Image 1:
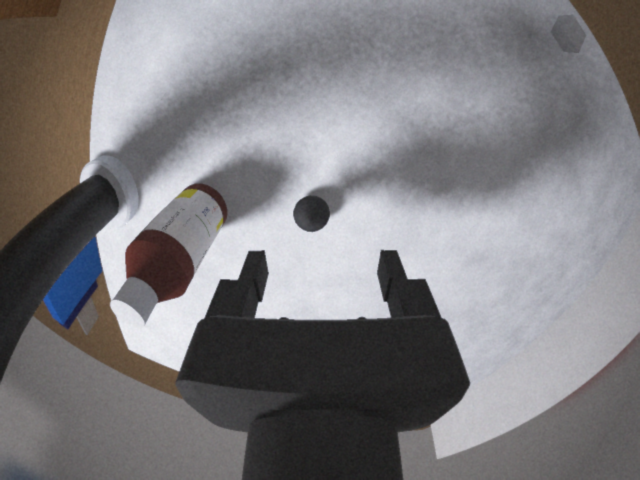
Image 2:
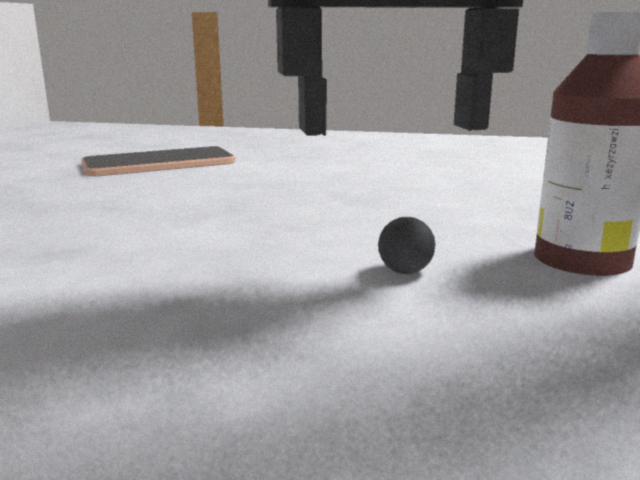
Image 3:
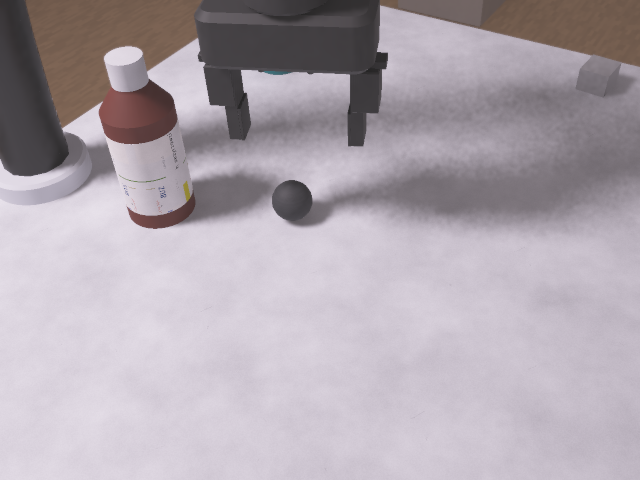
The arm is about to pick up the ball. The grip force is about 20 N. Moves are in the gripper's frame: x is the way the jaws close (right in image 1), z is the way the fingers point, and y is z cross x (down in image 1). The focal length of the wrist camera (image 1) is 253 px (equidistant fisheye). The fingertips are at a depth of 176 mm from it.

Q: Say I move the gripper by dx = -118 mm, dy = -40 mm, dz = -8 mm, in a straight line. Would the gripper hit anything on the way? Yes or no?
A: Yes

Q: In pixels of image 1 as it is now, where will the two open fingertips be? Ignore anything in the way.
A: (115, 223) and (198, 220)

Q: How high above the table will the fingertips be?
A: 92 mm
